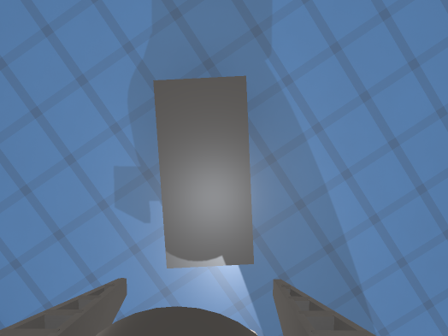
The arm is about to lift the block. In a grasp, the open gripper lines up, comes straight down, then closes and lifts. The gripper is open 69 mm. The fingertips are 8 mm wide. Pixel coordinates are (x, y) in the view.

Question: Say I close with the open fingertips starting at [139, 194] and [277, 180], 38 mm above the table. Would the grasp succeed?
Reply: No.
